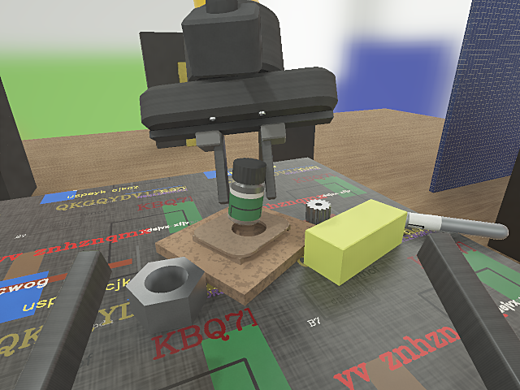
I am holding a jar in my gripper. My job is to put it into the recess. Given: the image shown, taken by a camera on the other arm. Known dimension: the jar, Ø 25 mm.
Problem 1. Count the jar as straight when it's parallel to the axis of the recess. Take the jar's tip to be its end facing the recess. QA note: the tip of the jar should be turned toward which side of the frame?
Right

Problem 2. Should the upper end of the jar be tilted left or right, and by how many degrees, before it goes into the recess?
Left, 7 degrees

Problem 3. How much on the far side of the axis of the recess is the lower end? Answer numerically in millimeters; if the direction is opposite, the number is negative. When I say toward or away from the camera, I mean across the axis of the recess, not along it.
-2

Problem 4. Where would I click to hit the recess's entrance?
x=248, y=227

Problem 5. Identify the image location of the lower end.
x=244, y=218

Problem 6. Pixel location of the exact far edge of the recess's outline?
x=248, y=219

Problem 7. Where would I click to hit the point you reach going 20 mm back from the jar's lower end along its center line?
x=246, y=195

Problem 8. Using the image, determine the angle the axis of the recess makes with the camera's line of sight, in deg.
60

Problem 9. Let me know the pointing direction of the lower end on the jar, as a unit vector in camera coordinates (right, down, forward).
[-0.11, 0.91, 0.40]

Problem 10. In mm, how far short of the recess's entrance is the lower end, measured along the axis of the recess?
9 mm

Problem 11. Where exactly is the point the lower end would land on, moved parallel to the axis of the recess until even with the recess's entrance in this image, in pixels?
x=244, y=228
